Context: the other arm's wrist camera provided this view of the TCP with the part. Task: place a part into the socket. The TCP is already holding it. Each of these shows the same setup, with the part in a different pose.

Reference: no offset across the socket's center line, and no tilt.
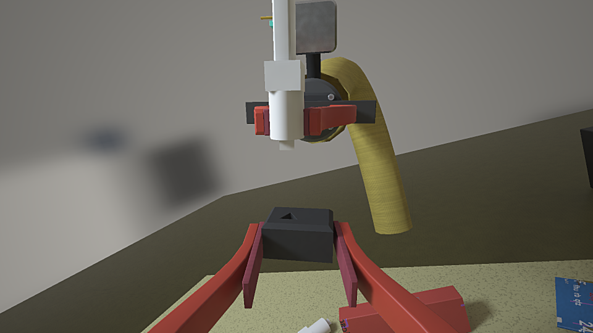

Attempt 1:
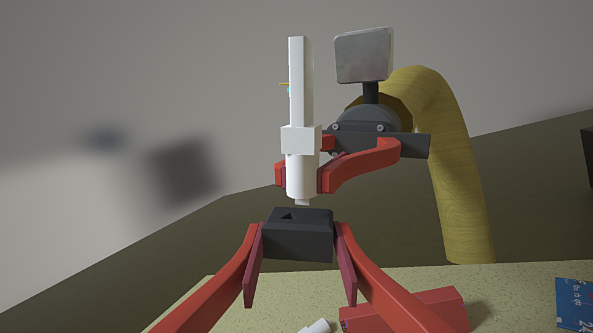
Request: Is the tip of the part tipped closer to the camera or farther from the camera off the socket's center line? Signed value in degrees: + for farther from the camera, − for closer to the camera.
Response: 0

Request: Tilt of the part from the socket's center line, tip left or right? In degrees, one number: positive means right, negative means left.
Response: 0

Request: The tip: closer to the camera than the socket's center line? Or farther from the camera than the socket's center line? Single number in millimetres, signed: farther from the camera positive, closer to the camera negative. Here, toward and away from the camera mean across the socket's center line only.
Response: -1.3

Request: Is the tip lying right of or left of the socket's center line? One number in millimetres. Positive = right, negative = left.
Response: +6.1

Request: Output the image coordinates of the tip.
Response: (302, 203)

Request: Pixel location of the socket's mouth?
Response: (289, 216)

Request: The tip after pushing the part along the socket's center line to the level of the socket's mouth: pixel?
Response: (303, 217)

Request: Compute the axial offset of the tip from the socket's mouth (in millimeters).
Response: 6.7 mm

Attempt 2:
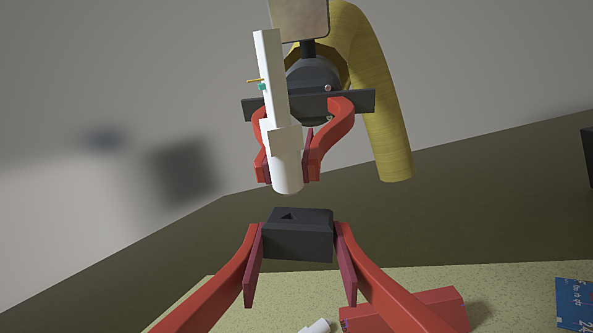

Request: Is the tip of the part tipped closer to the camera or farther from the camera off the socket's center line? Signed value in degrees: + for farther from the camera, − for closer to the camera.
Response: +14

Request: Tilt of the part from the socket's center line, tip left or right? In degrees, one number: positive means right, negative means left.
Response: +6

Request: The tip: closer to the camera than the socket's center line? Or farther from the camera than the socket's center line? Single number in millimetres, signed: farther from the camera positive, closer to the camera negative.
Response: +2.6

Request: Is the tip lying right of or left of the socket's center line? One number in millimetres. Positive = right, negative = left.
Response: +0.5

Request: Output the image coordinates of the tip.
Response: (289, 193)

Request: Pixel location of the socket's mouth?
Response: (289, 216)

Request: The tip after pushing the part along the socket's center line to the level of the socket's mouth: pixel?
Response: (290, 214)

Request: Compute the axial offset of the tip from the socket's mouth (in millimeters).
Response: 9.8 mm

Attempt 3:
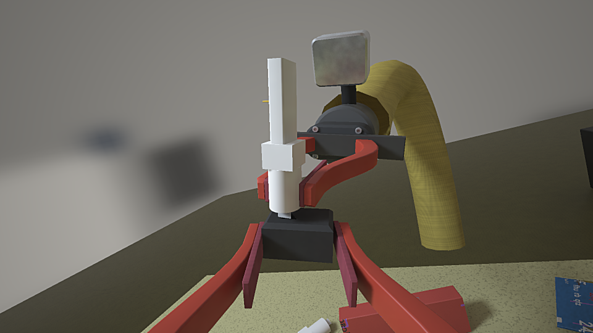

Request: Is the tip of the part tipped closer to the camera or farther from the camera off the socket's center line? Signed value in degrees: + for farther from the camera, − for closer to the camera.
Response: 0

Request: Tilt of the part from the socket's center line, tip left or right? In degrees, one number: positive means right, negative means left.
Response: 0

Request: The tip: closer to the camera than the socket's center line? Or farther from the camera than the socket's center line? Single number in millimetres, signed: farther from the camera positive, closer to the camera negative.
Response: +0.3

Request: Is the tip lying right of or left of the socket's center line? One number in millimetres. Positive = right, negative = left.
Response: -1.4

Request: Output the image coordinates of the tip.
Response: (285, 216)

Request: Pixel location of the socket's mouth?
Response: (289, 216)

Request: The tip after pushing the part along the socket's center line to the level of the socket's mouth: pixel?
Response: (286, 216)

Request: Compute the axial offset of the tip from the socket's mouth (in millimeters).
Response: 0.2 mm

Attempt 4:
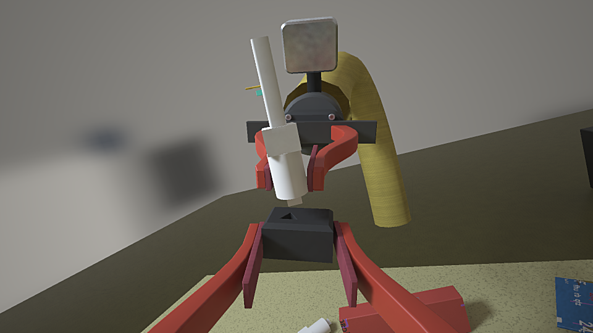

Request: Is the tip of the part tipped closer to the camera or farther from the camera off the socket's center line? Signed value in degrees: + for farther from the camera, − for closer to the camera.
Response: -2

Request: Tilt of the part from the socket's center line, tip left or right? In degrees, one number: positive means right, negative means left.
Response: +11

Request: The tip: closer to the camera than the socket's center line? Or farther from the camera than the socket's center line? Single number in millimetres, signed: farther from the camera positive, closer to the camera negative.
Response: -3.0

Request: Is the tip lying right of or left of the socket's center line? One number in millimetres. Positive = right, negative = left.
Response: +2.6

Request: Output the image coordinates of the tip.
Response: (295, 203)

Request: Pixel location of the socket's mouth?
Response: (289, 216)

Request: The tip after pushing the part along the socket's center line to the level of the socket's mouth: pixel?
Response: (295, 219)

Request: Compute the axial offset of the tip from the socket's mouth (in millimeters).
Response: 7.3 mm

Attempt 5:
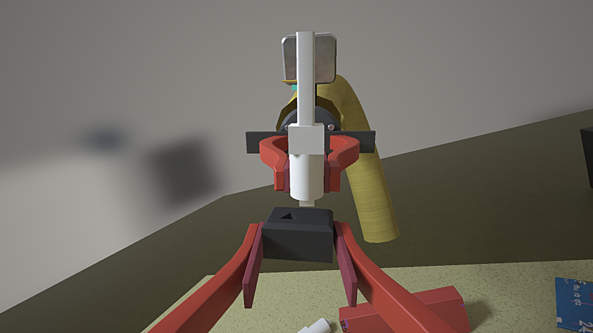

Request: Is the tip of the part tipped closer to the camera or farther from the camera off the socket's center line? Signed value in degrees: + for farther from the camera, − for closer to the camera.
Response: 0

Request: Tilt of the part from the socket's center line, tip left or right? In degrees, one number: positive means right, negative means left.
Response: 0

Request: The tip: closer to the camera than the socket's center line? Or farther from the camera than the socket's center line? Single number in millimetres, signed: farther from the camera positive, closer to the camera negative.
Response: -4.6

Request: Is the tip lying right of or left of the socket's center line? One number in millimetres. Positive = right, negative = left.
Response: +7.7

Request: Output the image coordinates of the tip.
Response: (307, 205)

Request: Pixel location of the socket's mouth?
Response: (289, 216)

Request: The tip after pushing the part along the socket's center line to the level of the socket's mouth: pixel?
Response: (307, 221)

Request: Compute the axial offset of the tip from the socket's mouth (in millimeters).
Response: 7.3 mm

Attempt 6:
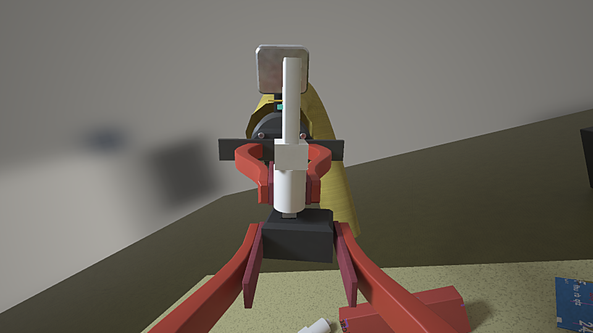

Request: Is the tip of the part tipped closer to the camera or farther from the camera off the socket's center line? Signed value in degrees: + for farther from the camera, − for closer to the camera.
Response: 0

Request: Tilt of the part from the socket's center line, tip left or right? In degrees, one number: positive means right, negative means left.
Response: -2

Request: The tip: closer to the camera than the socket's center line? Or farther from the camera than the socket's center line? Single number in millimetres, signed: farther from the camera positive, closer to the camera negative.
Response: 0.0

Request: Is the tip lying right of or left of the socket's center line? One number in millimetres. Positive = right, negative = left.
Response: 0.0

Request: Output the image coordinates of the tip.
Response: (289, 216)

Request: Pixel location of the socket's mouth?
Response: (289, 216)

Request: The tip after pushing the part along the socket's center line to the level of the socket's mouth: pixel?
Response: (289, 216)

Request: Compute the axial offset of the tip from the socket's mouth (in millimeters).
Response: 0.2 mm

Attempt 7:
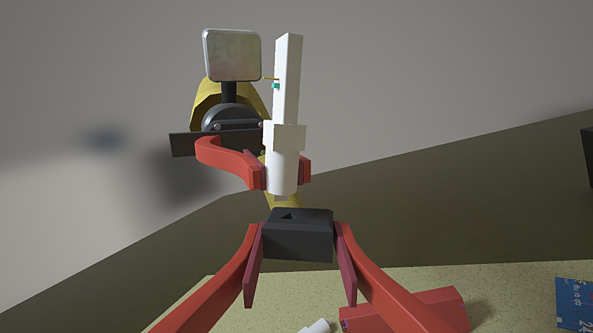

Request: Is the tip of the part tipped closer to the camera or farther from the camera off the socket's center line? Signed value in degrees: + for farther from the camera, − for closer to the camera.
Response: +1

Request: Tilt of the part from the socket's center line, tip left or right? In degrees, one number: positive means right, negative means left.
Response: -5

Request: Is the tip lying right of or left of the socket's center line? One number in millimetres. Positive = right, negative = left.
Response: -3.9

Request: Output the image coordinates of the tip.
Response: (279, 199)

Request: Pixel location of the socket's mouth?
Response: (289, 216)

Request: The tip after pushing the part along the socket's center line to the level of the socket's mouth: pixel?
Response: (280, 217)

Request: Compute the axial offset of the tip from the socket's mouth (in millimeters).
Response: 8.1 mm
